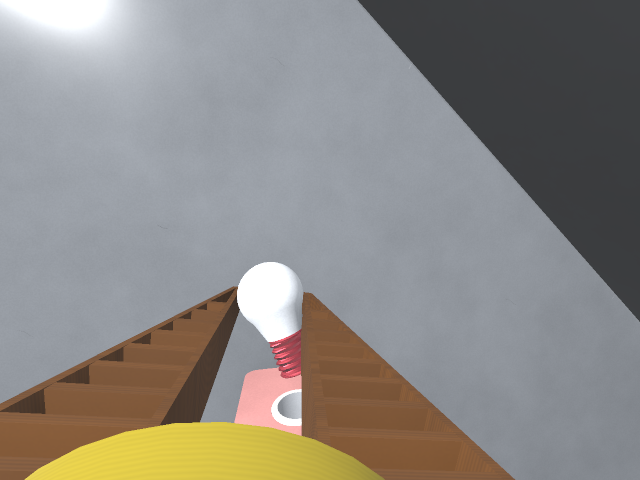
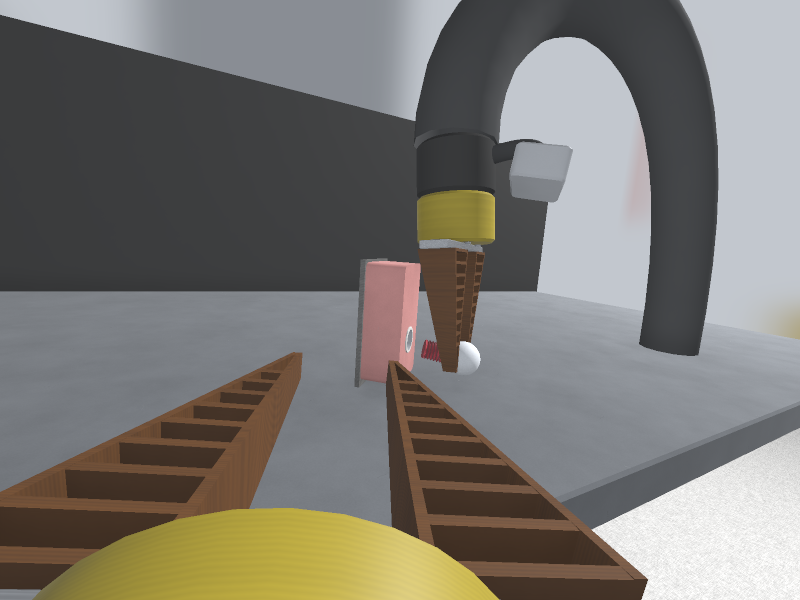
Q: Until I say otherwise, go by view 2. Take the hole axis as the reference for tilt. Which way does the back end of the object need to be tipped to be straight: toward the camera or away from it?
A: The back end needs to be tipped toward the camera.
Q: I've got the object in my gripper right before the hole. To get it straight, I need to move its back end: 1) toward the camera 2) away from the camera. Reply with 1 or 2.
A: 1
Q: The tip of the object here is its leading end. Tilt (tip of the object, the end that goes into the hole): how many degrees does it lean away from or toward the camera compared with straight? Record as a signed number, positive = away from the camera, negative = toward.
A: -20°
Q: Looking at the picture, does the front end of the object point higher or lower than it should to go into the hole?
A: higher
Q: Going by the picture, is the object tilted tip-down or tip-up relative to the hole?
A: tip-up
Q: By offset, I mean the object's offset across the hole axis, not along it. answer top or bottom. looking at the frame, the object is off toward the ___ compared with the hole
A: bottom
